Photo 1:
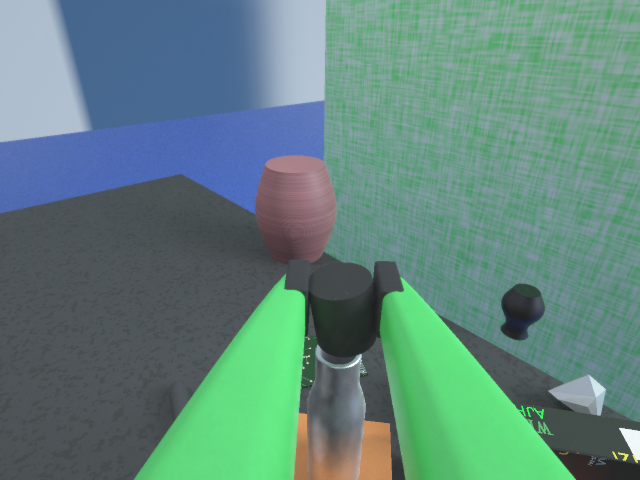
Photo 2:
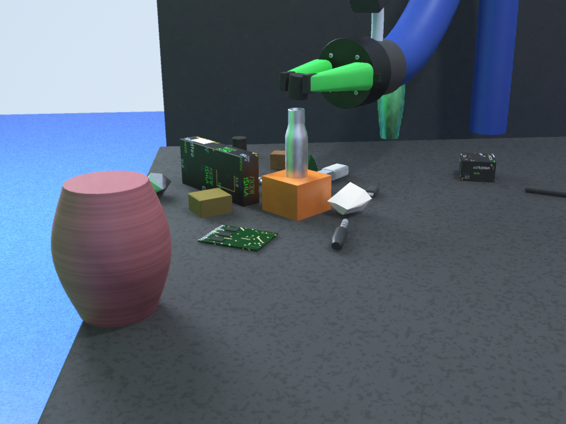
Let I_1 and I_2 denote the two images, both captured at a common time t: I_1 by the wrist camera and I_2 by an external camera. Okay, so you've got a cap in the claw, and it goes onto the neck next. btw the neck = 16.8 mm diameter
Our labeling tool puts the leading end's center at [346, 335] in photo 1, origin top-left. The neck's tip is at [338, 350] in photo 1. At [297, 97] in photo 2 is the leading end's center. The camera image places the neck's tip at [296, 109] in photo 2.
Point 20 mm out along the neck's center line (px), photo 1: [340, 306]
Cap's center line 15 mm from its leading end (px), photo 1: [341, 300]
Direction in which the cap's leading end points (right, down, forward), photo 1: [0.13, 0.87, 0.47]
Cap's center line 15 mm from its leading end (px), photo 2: [299, 82]
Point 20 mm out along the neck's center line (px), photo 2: [296, 89]
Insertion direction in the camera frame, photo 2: [0.01, 0.94, 0.33]
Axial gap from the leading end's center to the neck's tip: 10.8 mm
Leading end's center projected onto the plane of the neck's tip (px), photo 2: [297, 108]
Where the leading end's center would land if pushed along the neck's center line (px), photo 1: [345, 359]

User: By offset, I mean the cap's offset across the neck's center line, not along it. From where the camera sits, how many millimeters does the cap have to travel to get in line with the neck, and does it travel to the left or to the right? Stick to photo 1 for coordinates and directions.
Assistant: 2.6 mm, to the left

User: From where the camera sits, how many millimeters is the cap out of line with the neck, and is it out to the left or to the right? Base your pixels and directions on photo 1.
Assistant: 2.6 mm, to the right

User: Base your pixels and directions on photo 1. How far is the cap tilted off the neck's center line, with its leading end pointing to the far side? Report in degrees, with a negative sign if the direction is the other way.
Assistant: 1.2

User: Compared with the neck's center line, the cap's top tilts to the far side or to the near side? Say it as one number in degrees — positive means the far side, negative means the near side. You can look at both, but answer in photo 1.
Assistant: -1.2

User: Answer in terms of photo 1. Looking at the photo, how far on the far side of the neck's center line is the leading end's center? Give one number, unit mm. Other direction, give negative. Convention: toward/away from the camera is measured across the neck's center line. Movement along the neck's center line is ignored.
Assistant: -4.0

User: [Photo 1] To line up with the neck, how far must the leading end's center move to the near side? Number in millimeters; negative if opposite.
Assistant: -4.0

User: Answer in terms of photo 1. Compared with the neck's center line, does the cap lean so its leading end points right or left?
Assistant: Right
